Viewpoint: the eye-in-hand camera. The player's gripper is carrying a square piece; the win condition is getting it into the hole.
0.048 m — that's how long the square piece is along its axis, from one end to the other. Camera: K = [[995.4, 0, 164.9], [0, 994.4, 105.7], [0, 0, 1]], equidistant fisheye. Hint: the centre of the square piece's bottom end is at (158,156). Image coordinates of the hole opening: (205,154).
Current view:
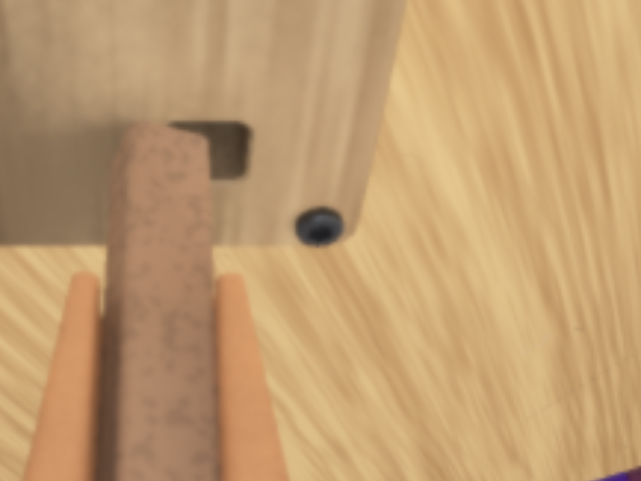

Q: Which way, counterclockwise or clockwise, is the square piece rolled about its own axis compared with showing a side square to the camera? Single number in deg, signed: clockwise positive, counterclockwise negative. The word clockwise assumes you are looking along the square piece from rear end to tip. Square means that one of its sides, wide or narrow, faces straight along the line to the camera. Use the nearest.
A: 18
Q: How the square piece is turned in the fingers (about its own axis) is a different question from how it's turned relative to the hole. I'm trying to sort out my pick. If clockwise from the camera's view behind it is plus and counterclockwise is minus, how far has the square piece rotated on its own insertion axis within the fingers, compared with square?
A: 18°
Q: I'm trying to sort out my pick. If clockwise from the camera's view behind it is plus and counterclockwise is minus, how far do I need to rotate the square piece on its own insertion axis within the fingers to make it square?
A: -18°
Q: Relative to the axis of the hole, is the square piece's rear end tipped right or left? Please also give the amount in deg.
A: 0 deg
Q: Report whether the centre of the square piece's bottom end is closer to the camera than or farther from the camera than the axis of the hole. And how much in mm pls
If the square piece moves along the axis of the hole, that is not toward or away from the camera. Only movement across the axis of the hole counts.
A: 0.2 mm closer
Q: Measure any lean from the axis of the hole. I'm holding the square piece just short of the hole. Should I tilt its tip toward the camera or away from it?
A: Toward the camera.
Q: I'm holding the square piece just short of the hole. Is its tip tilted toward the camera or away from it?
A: Away from the camera.
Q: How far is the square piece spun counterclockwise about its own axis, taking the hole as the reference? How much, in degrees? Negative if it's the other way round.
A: -18
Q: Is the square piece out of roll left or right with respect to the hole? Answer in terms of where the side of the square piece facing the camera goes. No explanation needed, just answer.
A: Right
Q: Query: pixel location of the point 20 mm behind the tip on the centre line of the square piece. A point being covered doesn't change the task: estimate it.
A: (157,291)
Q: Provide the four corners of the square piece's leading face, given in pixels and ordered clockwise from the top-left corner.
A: (131,117), (212,137), (184,193), (107,174)
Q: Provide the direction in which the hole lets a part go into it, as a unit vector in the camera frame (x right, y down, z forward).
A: [-0.01, -0.68, 0.73]
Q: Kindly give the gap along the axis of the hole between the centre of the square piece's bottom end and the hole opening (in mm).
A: 0.3
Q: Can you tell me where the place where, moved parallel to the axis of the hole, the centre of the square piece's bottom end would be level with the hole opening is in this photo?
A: (158,154)
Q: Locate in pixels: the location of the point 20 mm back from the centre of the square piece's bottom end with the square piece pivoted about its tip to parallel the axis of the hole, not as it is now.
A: (159,294)
